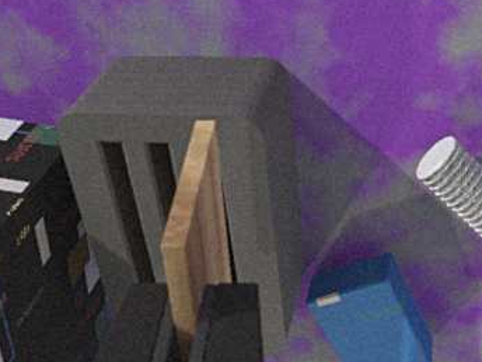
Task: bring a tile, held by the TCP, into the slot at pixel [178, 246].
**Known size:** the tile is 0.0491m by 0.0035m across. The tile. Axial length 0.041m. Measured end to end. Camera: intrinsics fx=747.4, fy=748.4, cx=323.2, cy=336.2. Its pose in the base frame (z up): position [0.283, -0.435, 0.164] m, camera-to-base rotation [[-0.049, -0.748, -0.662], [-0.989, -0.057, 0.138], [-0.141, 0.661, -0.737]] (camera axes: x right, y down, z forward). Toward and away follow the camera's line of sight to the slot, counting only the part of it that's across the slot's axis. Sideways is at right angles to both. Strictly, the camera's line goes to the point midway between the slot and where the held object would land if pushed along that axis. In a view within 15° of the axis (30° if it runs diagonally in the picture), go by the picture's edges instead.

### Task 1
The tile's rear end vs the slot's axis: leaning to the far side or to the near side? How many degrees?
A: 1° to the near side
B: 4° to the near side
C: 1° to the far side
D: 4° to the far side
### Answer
B

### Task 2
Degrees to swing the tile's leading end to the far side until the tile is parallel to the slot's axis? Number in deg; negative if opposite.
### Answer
-4

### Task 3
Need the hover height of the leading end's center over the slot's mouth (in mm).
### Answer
8

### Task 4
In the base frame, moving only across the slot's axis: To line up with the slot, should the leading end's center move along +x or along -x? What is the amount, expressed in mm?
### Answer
10 mm -x

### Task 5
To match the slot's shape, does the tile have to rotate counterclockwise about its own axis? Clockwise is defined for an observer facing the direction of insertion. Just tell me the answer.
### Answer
yes

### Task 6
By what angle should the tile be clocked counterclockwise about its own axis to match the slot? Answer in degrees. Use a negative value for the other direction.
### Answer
3

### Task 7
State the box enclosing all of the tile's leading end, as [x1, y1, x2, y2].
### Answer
[196, 119, 235, 321]

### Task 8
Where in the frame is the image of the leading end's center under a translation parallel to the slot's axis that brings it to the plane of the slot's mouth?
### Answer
[227, 209]

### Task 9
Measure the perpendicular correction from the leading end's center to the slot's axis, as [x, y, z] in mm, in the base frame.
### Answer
[-10.1, 12.8, 0.0]

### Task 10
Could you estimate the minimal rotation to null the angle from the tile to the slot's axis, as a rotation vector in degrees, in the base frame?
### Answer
[-8, 0, 0]

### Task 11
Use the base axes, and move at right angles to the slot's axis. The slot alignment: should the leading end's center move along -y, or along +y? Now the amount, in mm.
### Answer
13 mm +y

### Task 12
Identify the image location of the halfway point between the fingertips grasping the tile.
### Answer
[200, 325]

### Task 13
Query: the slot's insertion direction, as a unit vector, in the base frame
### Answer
[0.00, 0.00, -1.00]

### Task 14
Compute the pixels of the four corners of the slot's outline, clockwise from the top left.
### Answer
[146, 144], [167, 145], [205, 330], [187, 329]

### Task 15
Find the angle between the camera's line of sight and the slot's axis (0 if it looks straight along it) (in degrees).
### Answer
40

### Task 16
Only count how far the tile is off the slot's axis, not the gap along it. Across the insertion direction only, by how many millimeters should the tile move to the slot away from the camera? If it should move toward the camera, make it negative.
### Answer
+15 mm

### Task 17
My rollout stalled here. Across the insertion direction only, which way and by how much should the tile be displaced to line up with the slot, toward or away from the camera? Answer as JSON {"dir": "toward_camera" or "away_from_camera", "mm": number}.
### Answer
{"dir": "away_from_camera", "mm": 15}

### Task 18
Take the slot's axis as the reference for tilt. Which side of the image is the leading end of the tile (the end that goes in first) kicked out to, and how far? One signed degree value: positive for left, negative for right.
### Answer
7°

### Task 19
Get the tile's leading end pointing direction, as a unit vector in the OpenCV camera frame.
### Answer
[0.00, -0.66, 0.75]
